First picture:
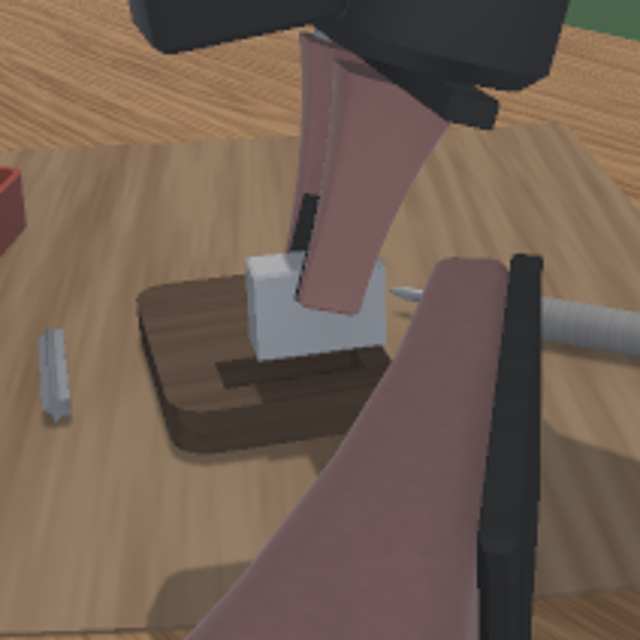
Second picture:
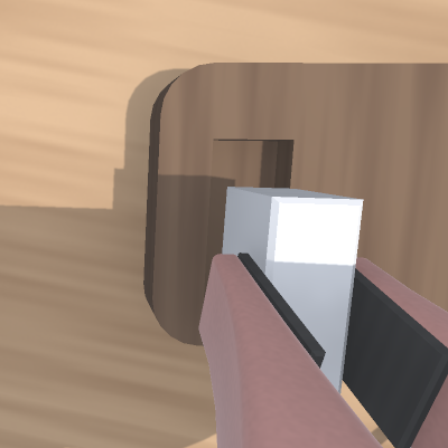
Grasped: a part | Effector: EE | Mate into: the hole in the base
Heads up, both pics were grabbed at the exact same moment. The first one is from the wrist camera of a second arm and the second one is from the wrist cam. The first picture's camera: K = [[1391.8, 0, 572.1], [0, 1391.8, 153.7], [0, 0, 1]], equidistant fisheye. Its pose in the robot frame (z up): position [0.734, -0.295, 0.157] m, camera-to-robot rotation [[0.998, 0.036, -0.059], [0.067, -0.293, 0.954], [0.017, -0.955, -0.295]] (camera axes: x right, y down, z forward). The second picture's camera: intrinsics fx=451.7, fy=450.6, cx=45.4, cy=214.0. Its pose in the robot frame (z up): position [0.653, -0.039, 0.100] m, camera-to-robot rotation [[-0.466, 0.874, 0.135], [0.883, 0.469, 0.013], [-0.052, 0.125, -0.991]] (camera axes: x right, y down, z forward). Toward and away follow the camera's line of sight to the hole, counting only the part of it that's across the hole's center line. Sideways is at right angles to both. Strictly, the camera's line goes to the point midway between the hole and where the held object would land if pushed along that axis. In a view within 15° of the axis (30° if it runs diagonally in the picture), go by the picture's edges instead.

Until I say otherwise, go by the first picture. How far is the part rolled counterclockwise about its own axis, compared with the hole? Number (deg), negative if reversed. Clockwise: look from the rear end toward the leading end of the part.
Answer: -1
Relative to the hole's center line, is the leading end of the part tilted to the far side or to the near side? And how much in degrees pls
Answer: Far side, 3 degrees
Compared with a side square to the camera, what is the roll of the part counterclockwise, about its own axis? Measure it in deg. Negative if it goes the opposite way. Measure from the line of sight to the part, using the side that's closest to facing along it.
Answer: 12
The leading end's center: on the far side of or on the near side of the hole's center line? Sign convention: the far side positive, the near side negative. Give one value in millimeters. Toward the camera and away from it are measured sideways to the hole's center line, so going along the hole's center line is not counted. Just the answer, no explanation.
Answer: 1
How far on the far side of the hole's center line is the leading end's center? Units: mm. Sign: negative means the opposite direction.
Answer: 1
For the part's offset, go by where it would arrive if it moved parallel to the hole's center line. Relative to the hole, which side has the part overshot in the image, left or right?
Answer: Right
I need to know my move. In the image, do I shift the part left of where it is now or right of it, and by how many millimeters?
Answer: Left of it, 7 mm
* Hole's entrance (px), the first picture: (289, 365)
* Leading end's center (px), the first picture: (317, 343)
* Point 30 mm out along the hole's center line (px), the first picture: (282, 249)
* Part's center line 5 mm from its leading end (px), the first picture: (316, 325)
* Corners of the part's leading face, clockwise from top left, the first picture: (253, 342), (371, 326), (382, 345), (261, 361)
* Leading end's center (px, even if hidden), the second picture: (252, 270)
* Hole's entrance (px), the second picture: (247, 228)
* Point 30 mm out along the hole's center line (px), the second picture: (337, 265)
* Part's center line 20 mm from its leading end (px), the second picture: (300, 305)
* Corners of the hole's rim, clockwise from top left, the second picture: (213, 138), (294, 139), (279, 315), (202, 312)
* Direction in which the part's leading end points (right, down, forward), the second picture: [0.11, -0.13, 0.99]
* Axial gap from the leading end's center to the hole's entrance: 5 mm
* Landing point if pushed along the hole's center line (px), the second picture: (241, 264)
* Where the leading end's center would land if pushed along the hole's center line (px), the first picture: (318, 362)
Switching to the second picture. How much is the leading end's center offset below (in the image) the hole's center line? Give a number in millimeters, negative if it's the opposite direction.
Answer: 7
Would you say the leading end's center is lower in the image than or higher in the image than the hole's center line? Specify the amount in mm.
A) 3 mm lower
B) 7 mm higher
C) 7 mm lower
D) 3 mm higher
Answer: C
